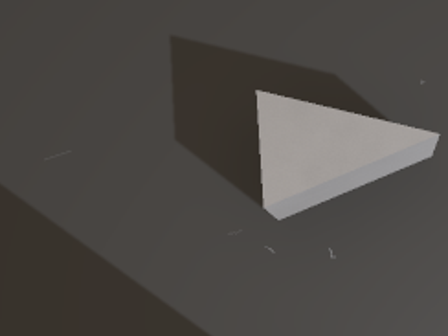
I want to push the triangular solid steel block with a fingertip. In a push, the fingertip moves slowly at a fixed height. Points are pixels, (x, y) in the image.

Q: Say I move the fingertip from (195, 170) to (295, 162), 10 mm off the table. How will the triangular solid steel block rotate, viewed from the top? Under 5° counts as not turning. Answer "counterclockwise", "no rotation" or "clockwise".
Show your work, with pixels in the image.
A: In the image, it goes mostly right.
The center of mass is at (324, 154). Projected to the push's height, it's at (325, 159).
The push's line passes through the center of mass.
Pushing right, through the center of mass, slides it with almost no turn.
Answer: no rotation
